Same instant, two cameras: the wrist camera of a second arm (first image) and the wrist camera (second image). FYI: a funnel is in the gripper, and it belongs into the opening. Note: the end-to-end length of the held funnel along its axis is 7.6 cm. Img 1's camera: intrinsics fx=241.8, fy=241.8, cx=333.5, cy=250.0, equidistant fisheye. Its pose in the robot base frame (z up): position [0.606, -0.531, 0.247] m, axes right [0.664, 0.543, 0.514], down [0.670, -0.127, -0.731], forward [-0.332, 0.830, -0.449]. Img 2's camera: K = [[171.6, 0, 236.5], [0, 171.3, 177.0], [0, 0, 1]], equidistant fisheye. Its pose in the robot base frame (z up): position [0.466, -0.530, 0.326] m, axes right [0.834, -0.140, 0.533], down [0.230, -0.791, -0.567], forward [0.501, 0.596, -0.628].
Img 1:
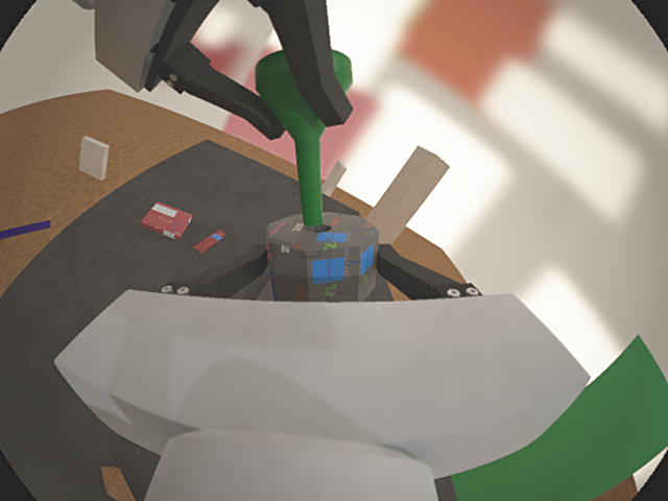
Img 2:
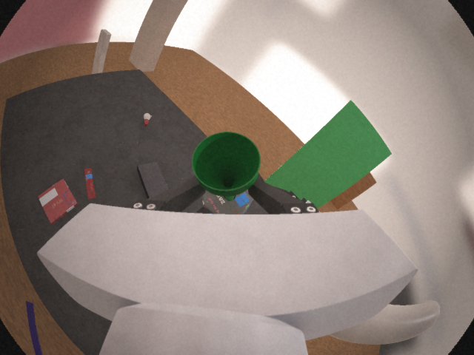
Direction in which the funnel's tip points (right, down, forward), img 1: [0.05, 0.93, 0.35]
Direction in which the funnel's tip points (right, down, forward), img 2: [-0.01, 0.43, 0.90]
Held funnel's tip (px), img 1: [313, 223]
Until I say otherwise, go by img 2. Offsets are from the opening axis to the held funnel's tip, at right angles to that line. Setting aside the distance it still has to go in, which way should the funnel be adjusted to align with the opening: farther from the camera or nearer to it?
Farther
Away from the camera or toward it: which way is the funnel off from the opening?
toward
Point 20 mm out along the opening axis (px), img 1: [317, 187]
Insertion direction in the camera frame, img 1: [0.00, 0.92, 0.39]
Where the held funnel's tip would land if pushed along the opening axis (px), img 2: [229, 197]
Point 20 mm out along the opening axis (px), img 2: [230, 188]
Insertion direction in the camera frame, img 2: [-0.08, 0.43, 0.90]
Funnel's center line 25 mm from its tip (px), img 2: [228, 188]
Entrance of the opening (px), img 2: [229, 195]
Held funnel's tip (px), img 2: [229, 196]
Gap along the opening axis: 3 mm
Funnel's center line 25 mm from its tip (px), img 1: [309, 171]
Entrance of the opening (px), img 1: [318, 228]
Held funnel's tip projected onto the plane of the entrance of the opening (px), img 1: [313, 229]
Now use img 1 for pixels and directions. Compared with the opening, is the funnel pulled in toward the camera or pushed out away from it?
Pulled in
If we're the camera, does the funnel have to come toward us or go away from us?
away from us
